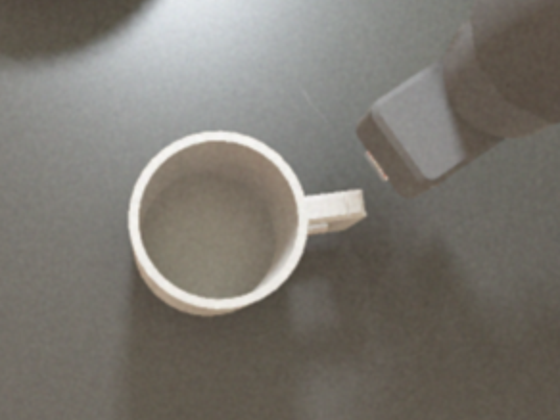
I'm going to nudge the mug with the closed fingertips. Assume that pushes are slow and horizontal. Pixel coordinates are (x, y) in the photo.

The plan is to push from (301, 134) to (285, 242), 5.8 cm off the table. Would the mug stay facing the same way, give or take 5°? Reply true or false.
false
